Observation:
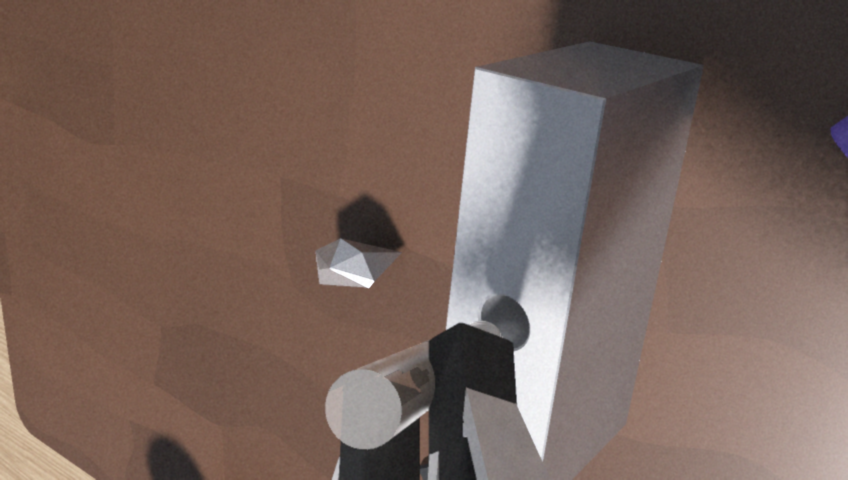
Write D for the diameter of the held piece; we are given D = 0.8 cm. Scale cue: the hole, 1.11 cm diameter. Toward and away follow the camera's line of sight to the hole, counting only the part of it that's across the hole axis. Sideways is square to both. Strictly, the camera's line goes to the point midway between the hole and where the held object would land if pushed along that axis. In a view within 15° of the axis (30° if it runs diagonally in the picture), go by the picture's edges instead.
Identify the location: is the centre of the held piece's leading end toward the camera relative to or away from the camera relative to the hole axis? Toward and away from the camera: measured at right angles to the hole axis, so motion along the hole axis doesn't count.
toward
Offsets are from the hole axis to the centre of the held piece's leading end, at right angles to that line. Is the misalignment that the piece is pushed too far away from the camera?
No
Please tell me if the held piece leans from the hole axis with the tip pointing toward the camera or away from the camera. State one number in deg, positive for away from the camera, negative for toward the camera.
30
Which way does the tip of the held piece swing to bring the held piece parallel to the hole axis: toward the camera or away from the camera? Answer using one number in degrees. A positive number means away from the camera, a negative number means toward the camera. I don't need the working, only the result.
-30
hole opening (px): (503, 322)
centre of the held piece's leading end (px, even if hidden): (482, 341)
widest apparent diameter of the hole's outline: 57 px
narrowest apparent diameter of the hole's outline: 44 px
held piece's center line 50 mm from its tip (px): (421, 376)
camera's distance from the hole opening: 17.1 cm
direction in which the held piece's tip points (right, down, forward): [0.22, 0.02, 0.97]
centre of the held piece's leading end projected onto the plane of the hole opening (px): (509, 324)
